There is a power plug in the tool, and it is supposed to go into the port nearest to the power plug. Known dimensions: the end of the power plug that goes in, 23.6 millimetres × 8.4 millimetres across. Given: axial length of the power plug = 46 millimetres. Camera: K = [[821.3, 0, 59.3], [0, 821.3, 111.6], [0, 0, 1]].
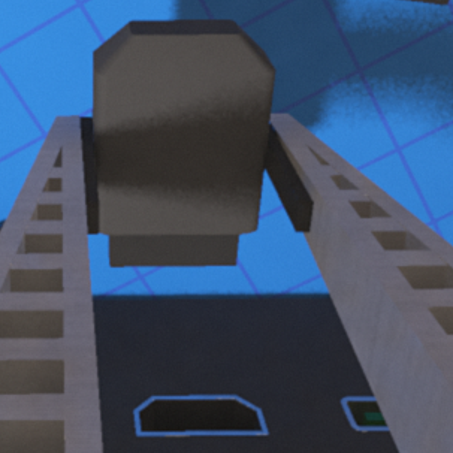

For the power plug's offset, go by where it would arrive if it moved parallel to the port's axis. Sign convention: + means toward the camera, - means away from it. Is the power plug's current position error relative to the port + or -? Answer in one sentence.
The error is -.
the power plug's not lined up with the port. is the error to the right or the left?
to the left
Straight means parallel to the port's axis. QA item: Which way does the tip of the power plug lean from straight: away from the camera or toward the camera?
The tip leans 2° away from the camera.
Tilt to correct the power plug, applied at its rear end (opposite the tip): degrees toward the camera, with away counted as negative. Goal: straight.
-2°
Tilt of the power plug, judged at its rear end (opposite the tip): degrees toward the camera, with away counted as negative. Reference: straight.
2°
